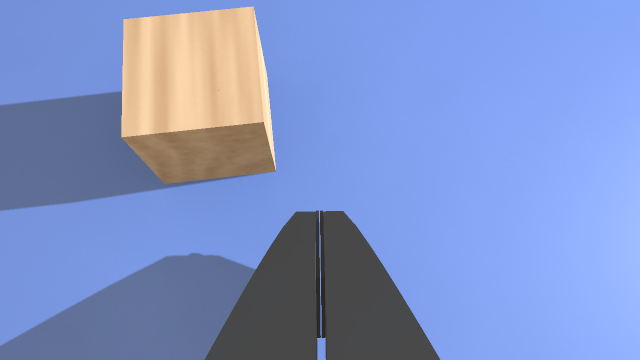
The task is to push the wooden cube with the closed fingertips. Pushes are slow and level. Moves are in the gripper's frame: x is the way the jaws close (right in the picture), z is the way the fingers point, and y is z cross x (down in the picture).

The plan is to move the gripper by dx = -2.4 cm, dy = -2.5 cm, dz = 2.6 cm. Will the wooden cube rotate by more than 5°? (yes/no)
yes

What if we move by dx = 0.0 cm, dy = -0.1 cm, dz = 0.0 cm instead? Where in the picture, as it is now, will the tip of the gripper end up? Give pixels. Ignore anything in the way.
[319, 233]
